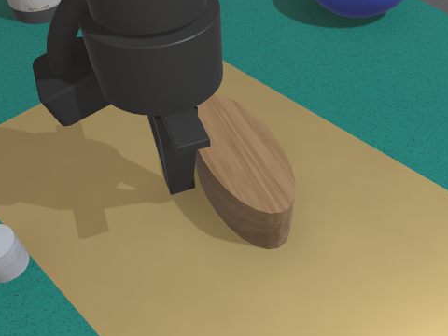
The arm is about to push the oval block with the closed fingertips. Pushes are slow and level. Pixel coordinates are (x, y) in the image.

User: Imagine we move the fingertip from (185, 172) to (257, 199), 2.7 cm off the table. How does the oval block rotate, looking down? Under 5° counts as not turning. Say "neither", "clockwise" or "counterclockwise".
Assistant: counterclockwise
